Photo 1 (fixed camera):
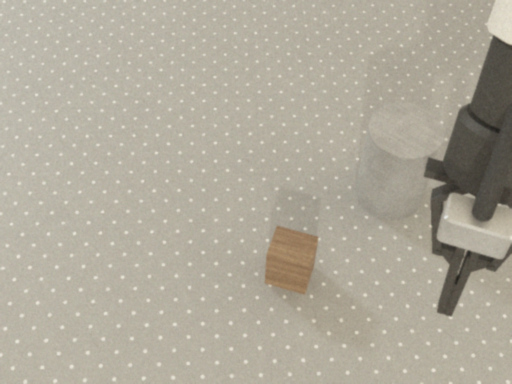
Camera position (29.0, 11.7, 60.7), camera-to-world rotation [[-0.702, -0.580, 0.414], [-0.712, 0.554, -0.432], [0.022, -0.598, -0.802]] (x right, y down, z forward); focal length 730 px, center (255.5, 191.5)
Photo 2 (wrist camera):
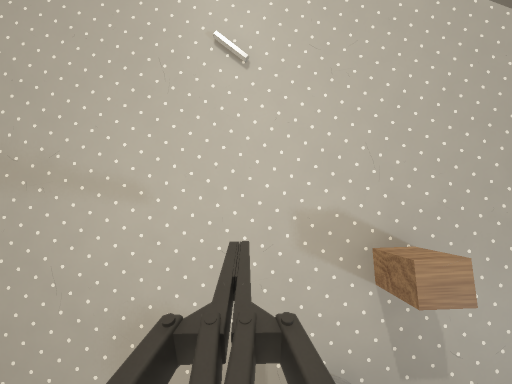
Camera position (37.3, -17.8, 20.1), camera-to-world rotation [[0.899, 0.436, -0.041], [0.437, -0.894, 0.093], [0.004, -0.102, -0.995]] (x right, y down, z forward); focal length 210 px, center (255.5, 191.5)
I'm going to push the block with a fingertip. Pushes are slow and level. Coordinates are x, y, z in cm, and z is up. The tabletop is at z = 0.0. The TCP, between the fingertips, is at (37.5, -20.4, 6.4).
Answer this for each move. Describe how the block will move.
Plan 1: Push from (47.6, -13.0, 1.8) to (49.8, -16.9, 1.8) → It slides, and turns counterclockwise by about 40° (seen from above).
